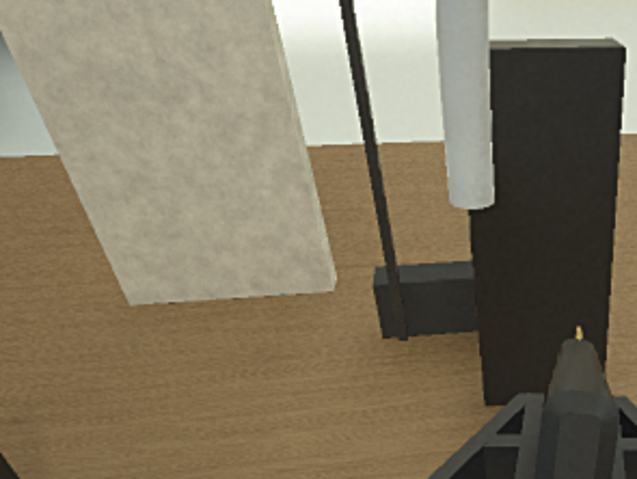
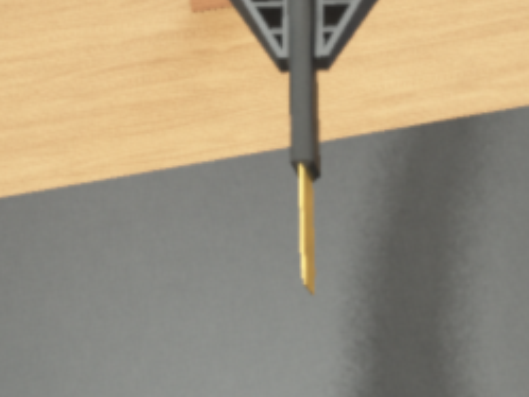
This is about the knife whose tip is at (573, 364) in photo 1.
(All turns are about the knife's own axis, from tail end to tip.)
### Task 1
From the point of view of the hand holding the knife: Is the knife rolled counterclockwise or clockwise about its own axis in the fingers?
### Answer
Clockwise
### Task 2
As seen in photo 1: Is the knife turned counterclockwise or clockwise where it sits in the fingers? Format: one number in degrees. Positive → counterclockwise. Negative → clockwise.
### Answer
-6
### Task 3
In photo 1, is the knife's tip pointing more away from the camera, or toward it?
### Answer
Away
